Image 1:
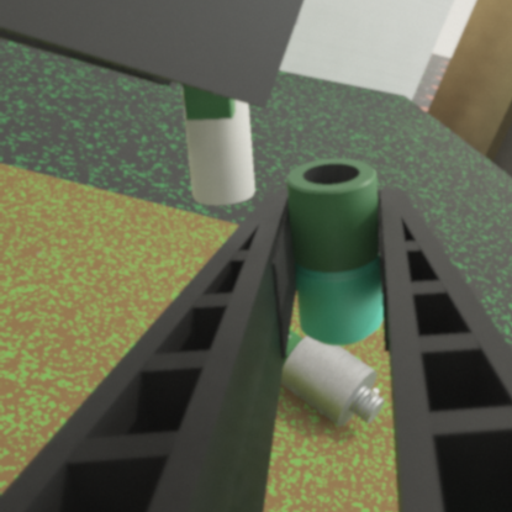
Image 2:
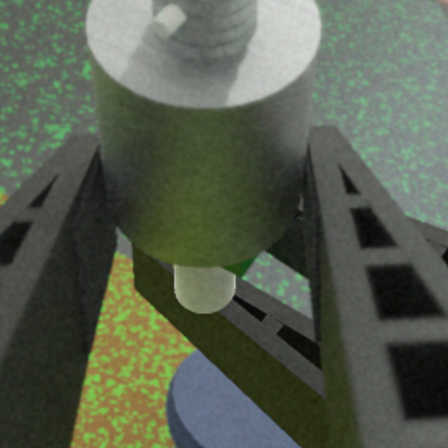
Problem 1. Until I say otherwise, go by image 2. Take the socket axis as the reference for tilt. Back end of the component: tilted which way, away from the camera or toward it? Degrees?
Away from the camera, 3°
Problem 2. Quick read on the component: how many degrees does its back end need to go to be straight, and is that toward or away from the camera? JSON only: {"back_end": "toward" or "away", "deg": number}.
{"back_end": "toward", "deg": 3}
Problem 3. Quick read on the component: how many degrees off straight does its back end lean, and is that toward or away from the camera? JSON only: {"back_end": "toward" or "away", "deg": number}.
{"back_end": "away", "deg": 3}
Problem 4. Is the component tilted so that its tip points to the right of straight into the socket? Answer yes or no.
yes
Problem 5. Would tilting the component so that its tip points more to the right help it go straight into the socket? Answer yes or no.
no
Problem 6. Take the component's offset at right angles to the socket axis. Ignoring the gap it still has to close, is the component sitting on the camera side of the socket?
Yes
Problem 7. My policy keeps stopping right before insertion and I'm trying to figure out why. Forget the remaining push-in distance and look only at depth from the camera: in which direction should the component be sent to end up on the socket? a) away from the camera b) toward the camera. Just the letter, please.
a
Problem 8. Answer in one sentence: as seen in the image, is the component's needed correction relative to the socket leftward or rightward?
Its needed correction is leftward.
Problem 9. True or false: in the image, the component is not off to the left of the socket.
True
